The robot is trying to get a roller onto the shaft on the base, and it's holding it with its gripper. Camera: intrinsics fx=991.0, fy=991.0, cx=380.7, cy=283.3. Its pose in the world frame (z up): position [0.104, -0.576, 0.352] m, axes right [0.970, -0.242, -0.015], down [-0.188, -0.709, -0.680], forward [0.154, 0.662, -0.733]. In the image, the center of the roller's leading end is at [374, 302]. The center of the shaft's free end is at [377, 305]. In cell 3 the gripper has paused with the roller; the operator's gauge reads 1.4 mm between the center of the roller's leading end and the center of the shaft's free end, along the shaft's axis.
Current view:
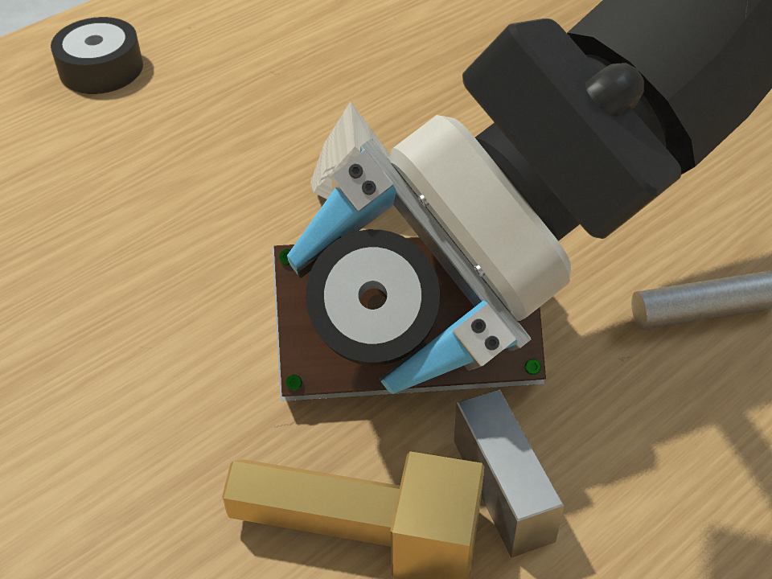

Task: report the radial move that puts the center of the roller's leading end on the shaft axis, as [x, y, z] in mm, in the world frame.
[1.2, -1.1, -0.7]
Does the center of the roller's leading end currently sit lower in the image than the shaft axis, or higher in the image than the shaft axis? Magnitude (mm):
Higher, 1 mm
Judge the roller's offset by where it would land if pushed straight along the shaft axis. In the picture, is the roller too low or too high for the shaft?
It's too high in the picture.
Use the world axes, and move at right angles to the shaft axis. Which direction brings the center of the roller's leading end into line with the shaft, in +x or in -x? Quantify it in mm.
+x, 1 mm
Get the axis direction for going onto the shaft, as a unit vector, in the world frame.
[0.10, 0.58, -0.81]
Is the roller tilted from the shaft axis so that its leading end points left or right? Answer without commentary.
Right
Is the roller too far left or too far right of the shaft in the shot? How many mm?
Left, 1 mm
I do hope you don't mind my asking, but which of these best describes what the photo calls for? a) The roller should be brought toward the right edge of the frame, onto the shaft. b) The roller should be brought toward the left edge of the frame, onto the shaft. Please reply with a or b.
a
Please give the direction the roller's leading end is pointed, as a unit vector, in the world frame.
[0.15, 0.55, -0.82]
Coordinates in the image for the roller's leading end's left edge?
[310, 302]
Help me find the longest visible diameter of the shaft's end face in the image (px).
21 px
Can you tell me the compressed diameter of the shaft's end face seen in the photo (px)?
20 px
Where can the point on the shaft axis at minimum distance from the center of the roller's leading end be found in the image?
[377, 304]
